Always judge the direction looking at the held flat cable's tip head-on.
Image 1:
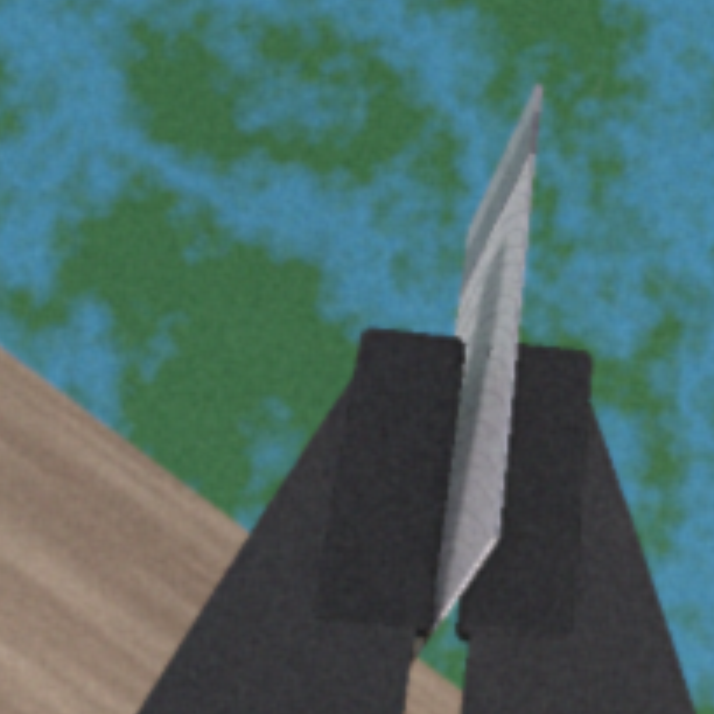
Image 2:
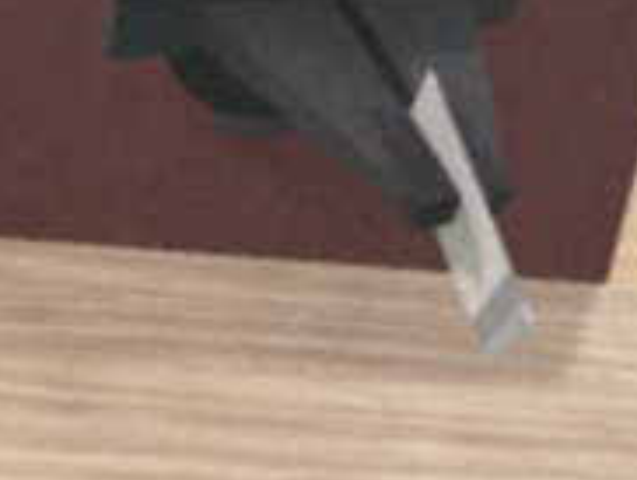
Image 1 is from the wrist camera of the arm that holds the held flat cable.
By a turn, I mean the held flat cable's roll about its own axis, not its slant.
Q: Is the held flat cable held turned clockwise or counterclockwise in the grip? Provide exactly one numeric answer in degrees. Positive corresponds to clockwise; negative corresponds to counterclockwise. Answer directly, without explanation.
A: -13
